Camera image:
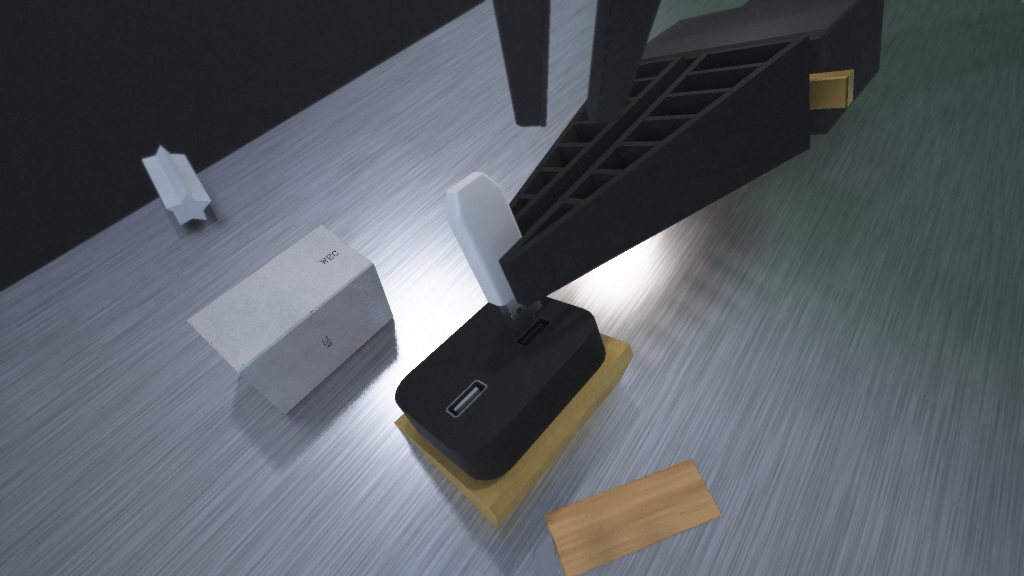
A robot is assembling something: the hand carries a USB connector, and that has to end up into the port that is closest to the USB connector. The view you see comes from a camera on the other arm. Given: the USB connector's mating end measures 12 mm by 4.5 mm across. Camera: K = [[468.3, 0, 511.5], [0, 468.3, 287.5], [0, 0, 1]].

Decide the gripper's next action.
It's lined up and straight, so push it straight in.

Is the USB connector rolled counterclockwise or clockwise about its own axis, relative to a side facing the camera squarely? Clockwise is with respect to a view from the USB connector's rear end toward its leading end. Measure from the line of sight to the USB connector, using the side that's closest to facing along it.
Counterclockwise

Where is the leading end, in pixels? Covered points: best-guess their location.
(525, 316)

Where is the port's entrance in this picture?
(533, 332)

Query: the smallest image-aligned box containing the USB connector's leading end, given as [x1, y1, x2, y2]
[508, 303, 542, 330]

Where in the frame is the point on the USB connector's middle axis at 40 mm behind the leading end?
(477, 210)

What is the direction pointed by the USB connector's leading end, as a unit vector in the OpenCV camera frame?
[0.35, 0.77, 0.54]

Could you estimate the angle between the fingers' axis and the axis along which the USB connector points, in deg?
90.0°

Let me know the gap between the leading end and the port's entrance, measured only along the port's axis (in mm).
7.1 mm

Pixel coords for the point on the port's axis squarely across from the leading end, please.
(526, 316)
